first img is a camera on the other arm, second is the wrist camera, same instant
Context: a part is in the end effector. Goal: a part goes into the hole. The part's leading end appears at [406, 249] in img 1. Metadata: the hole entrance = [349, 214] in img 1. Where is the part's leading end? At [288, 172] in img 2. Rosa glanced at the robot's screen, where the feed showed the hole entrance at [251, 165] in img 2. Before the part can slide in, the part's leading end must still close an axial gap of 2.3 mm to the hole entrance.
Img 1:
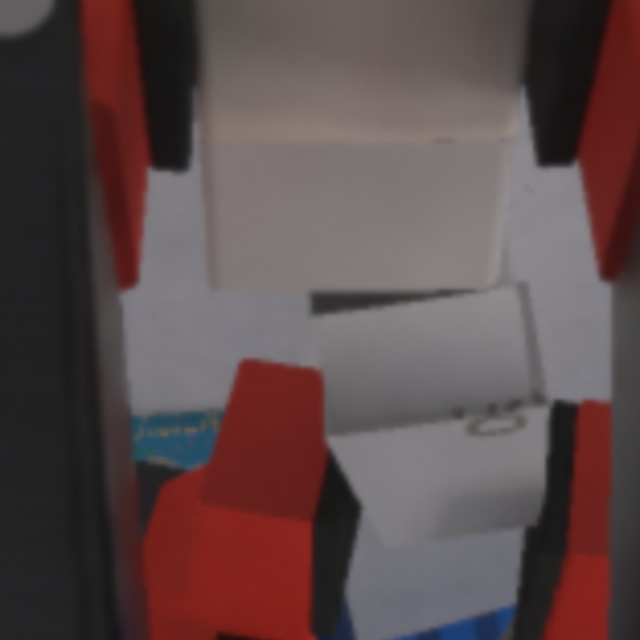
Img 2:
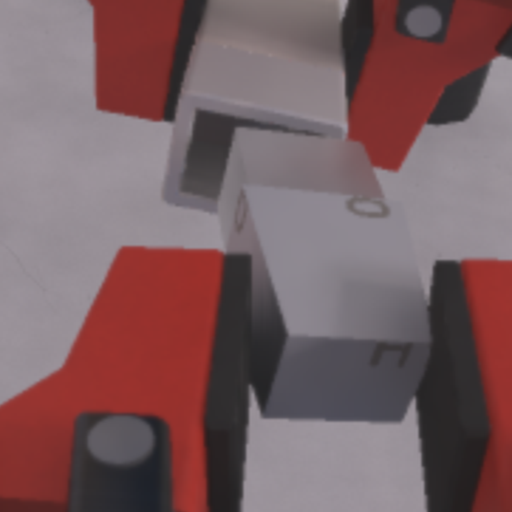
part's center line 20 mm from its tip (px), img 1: [439, 399]
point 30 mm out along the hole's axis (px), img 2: [234, 323]
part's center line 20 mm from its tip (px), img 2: [319, 278]
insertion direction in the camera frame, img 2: [0.02, -0.57, 0.82]
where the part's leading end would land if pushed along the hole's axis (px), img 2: [288, 162]
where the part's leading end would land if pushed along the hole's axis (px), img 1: [408, 227]

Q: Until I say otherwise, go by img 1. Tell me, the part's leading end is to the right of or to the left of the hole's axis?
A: right

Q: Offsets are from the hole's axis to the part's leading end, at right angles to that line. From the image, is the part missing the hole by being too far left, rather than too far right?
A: No

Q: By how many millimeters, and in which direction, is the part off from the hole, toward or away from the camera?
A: 1 mm toward the camera

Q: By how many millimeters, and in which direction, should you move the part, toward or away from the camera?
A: 1 mm away from the camera

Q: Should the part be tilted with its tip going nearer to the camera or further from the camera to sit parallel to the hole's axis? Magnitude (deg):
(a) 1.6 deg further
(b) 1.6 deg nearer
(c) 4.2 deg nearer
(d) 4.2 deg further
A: a

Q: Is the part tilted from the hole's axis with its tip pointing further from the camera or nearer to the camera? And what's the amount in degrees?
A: 1.6 deg nearer

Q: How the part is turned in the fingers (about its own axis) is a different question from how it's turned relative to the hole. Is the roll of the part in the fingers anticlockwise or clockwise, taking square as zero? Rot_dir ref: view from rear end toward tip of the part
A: clockwise

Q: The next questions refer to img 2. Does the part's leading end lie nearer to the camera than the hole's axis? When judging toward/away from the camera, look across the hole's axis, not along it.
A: yes

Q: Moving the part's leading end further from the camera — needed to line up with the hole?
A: yes
